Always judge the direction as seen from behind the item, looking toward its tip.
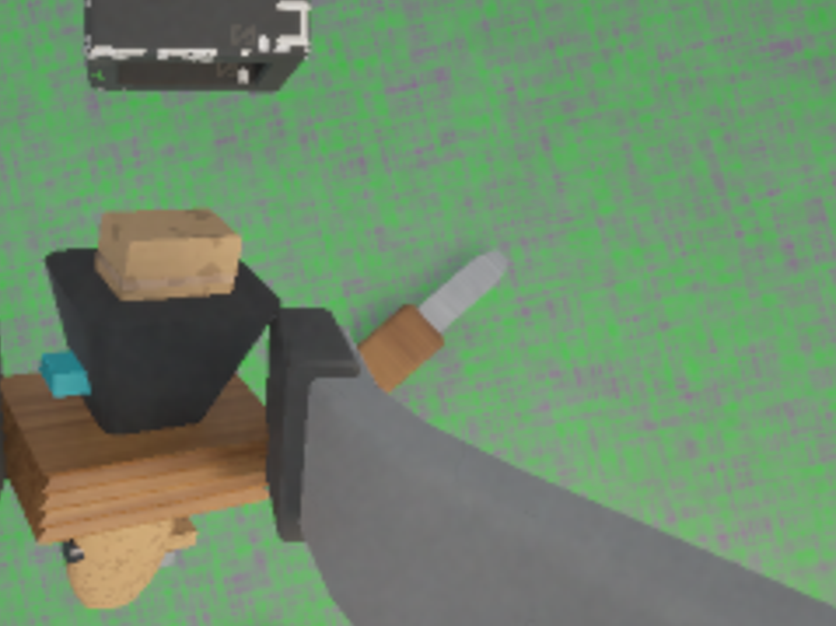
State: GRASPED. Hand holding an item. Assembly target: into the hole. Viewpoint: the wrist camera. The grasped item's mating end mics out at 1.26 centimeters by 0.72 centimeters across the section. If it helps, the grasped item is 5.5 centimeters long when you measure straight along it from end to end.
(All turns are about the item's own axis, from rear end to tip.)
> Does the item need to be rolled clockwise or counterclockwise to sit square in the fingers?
counterclockwise
